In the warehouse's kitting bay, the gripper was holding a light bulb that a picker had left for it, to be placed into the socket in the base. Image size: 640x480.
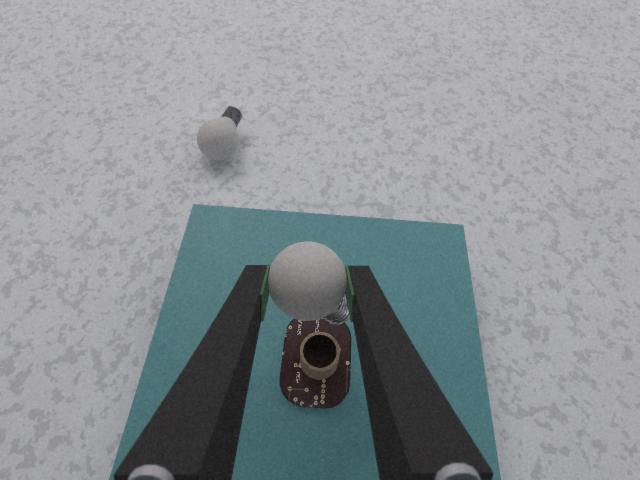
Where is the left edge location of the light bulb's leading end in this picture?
(324, 310)

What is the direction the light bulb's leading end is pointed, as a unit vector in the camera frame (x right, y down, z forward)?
[0.41, 0.50, 0.76]

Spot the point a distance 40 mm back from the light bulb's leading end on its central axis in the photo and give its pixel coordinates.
(289, 263)

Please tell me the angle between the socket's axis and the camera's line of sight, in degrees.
17.2 deg

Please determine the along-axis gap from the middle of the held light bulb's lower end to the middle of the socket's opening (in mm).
10.6 mm

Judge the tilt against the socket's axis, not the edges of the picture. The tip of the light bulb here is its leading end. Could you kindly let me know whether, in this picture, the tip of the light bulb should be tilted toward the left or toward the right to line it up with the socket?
The tip should be tilted toward the left.

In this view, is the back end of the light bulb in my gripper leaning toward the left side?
Yes

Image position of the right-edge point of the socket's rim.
(336, 353)

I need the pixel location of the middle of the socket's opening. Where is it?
(319, 350)

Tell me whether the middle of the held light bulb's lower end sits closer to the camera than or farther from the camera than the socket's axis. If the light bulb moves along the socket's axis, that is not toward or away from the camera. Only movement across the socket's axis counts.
Farther

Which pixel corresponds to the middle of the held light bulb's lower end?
(338, 310)

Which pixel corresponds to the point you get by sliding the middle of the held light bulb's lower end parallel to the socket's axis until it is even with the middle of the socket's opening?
(336, 320)
